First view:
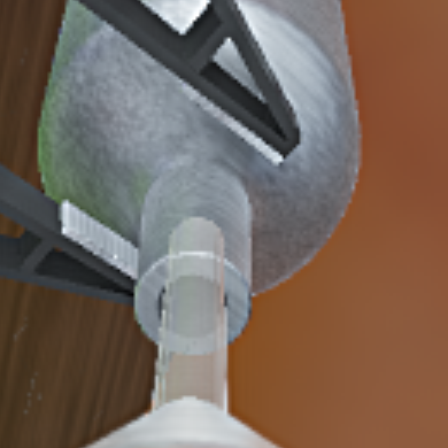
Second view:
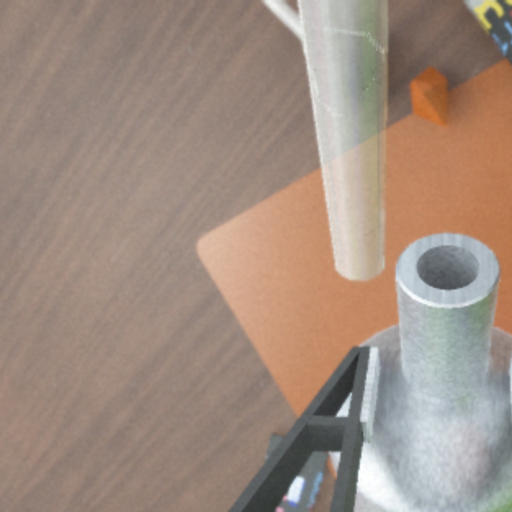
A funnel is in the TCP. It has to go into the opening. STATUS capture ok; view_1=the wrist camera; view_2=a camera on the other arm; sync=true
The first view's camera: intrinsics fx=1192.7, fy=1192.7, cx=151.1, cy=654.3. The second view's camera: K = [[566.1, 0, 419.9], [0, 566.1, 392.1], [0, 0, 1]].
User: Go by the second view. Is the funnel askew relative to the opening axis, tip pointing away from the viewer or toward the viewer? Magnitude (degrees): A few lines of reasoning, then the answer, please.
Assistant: Tip at [360, 263]
20 mm back along its center line: [350, 116]
If it were straight, that would be at [340, 119]
The difference has a component of 3.6 px away from the viewer
At about 5.42 px/mm, that's 3.6 / 5.42 = 0.7 mm
Its back end leans asin(0.7 / 20) = 2° that way, so its tip points toward the viewer
Answer: toward, 2 deg

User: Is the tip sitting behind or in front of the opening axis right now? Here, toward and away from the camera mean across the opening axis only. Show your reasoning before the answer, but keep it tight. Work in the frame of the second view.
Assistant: The second view: tip at [360, 263], opening at [447, 267]
The first view: tip at [196, 240], opening at [192, 306]
Let g be the gap along the axis, d the offset away from the second view's camera, and s the offset to the right in the second view
s ≈ -12.5 mm
In the second view it looks 0.1 mm out along the axis: 0.72 g + 0.69 d + 0.07 s = 0.1
In the first view it looks 0.2 mm across the axis (right is positive): 0.83 d - 0.55 s = 0.2
Solving: g = 9.1 mm, d = -8.0 mm
Answer: in front

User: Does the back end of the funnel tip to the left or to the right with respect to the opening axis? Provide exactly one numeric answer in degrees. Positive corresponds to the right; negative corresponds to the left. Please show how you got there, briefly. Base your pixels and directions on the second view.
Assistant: Tip at [360, 263]
20 mm back along its center line: [350, 116]
If it were straight, that would be at [340, 119]
The difference has a component of 10.6 px to the right
At about 9.65 px/mm, that's 10.6 / 9.65 = 1.1 mm
Its back end leans asin(1.1 / 20) = 3° that way, so its tip points to the left
Answer: 3
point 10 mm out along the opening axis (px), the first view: [191, 349]
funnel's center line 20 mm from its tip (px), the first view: [192, 343]
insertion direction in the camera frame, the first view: [0.04, -0.75, 0.66]
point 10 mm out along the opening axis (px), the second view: [449, 214]
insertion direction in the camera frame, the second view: [0.02, 0.56, 0.83]
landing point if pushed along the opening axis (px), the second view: [366, 309]
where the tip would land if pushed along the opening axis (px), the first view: [198, 204]

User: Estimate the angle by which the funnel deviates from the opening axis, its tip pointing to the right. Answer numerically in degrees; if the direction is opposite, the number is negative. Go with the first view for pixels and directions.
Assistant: 0

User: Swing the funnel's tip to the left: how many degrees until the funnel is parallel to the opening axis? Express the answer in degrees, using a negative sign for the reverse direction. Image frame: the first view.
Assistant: 0

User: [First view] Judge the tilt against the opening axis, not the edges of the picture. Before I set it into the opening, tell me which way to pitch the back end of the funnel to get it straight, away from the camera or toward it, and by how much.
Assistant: Toward the camera by 4°

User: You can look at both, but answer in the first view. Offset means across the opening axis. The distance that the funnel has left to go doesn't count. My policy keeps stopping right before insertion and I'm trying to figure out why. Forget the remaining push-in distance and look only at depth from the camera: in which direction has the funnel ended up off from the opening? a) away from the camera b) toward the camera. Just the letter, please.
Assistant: b

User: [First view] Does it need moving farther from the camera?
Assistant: Yes.
